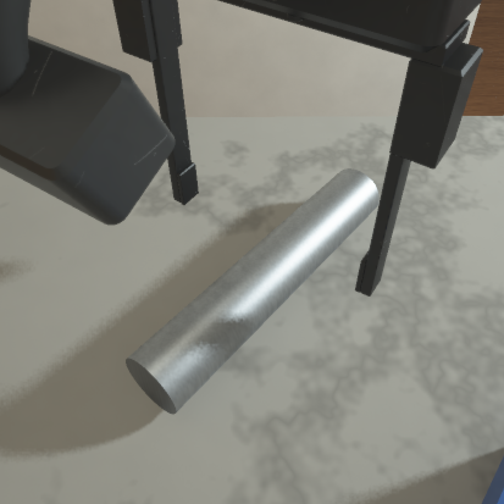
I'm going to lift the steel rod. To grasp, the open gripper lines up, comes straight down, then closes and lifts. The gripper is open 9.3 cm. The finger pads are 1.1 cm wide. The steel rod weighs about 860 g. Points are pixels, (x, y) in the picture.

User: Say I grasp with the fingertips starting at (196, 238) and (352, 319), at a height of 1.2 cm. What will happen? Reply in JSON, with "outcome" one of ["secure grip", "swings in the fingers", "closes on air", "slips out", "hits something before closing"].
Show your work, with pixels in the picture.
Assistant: Way in: clear.
The fingers overlap it by 1.8 cm from their tips.
Width at the pads: 3.0 cm
Once gripped, the pads press on it about 5° from head-on.
Weight: about 860 g
Center of mass: (271, 271), 0.1 cm horizontally from the middle of where it's gripped
The pads can hold that.
Answer: {"outcome": "secure grip"}
